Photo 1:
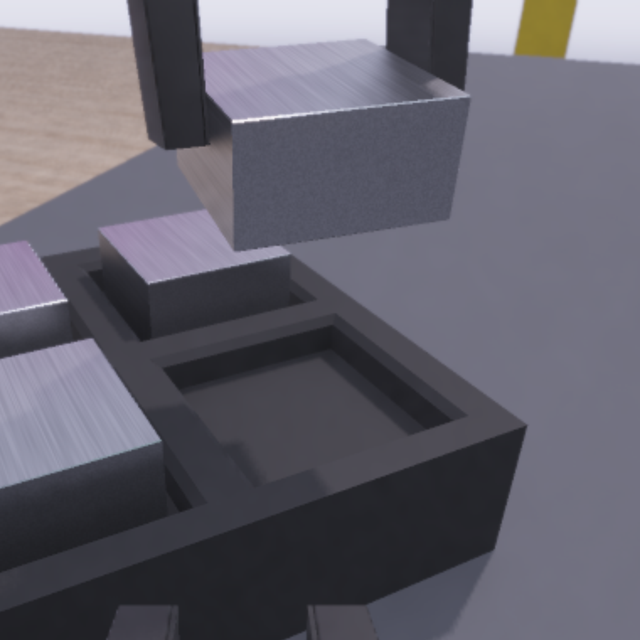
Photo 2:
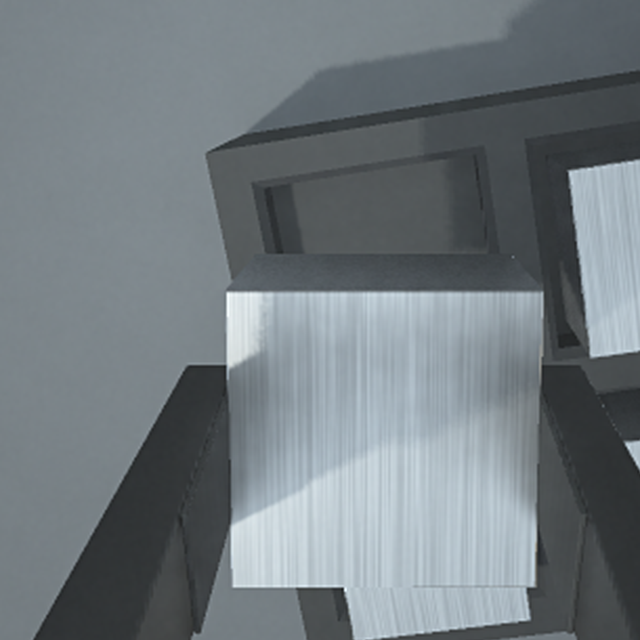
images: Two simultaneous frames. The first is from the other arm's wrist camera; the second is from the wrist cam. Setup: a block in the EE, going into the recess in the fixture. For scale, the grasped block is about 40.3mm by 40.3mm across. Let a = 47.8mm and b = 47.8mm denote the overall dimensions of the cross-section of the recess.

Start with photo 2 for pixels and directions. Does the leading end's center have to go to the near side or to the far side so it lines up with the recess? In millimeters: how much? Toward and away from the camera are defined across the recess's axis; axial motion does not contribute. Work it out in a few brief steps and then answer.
Photo 2: leading end at [383, 376], recess at [385, 276]
Photo 1: leading end at [303, 191], recess at [300, 385]
Let g be the gap along the axis, d the offset away from photo 2's camera, and s the offset to the right in photo 2
s ≈ 0.6 mm
In photo 2 it looks 15.9 mm out along the axis: 0.32 g + 0.95 d - 0.01 s = 15.9
In photo 1 it looks 37.5 mm out along the axis: 0.84 g + 0.52 d - 0.18 s = 37.5
Solving: g = 43.5 mm, d = 2.1 mm
Answer: Near side, 2.1 mm

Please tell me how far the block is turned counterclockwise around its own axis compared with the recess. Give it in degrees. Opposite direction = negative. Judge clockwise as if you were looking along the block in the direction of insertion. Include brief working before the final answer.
Across its leading end, its midline runs from [258, 376] to [508, 376]
Matched to the recess, that would run from [260, 395] to [506, 356]
So it's rolled about 9° clockwise
Answer: -9

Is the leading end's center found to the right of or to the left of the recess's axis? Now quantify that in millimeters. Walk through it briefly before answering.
Leading end at [383, 376], recess at [385, 276]
Gap along the axis ≈ 43.5 mm
Pushed straight in, it lands at [388, 286]
Its miss has a component of 2.6 px right
Scale that way ≈ 4.45 px/mm
Offset = 2.6 / 4.45 = 0.6 mm
Answer: Right, 0.6 mm

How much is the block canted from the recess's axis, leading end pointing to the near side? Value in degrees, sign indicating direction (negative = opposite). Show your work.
If it were straight, the block would be seen about 27° from end-on
It's seen about 23° from end-on
Its rear end leans 27 - 23 = 4° to the near side, so its leading end points to the far side
Answer: -4

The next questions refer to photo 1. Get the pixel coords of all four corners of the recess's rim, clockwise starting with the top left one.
[160, 360], [333, 317], [455, 413], [254, 479]

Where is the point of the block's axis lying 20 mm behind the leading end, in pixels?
[308, 83]

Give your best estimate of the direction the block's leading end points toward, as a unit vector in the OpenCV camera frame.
[0.01, 0.79, 0.62]

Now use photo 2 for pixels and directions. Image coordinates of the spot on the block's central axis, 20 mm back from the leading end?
[384, 437]

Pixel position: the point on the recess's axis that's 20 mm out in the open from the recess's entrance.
[383, 309]

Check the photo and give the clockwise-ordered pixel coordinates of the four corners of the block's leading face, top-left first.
[256, 253], [510, 253], [505, 494], [260, 494]

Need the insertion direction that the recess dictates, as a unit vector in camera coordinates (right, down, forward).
[0.02, -0.17, 0.99]

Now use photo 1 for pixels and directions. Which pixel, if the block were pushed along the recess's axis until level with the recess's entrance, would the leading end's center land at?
[294, 380]

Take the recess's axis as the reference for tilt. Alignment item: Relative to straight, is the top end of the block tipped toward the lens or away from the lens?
The top end is tipped 4° toward the lens.
